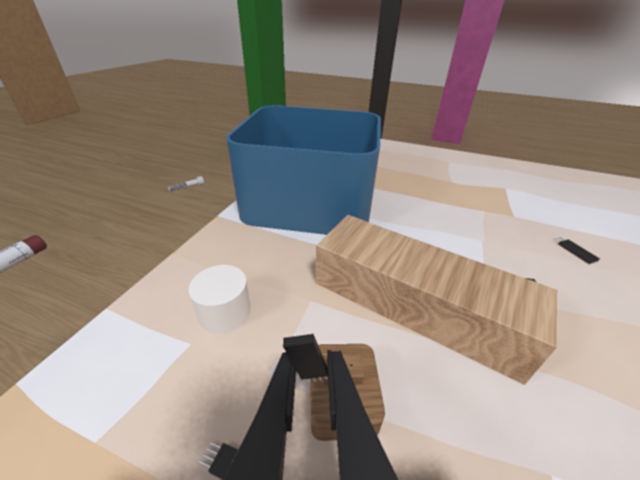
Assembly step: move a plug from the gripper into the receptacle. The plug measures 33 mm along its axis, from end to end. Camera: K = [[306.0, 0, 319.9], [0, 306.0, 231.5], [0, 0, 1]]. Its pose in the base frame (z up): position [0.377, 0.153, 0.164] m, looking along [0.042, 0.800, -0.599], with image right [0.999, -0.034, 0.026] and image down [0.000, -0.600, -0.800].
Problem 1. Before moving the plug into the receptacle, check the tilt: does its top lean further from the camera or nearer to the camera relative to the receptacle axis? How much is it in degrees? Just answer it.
Nearer, 5.7 degrees
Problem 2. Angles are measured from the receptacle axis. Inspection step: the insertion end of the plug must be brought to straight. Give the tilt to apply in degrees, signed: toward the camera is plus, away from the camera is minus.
5.7°
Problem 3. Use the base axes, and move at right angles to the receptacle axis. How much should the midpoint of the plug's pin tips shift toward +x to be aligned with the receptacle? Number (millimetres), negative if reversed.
12.7
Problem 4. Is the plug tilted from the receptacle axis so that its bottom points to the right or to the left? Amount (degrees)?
Right, 12.5 degrees
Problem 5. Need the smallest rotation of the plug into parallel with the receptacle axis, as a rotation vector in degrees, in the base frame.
[-4, 13, 0]
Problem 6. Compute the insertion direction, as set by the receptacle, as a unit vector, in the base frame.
[0.00, 0.00, -1.00]
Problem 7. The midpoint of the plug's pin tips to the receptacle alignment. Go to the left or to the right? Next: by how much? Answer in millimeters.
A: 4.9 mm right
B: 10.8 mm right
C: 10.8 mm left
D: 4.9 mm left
B
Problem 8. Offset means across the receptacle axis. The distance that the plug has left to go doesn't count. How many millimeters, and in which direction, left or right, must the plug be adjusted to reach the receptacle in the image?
10.8 mm, right
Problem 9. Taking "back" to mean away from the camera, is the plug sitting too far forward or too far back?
too far forward
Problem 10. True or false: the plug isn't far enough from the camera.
True
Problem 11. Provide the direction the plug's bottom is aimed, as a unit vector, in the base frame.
[0.23, 0.06, -0.97]
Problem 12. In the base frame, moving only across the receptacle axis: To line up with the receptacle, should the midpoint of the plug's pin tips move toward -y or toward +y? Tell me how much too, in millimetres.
+y, 12.6 mm
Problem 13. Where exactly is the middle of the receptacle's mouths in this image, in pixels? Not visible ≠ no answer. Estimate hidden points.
(343, 365)
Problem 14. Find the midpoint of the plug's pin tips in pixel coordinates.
(317, 380)
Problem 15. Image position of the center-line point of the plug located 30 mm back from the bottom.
(300, 344)
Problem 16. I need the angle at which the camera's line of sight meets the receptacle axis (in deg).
30.1 degrees
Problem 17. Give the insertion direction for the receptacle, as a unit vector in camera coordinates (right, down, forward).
[-0.03, 0.80, 0.60]
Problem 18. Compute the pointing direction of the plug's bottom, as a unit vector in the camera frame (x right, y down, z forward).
[0.20, 0.74, 0.64]
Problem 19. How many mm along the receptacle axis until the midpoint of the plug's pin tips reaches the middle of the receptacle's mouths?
10.9 mm
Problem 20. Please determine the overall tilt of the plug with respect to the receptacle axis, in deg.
13.7 degrees
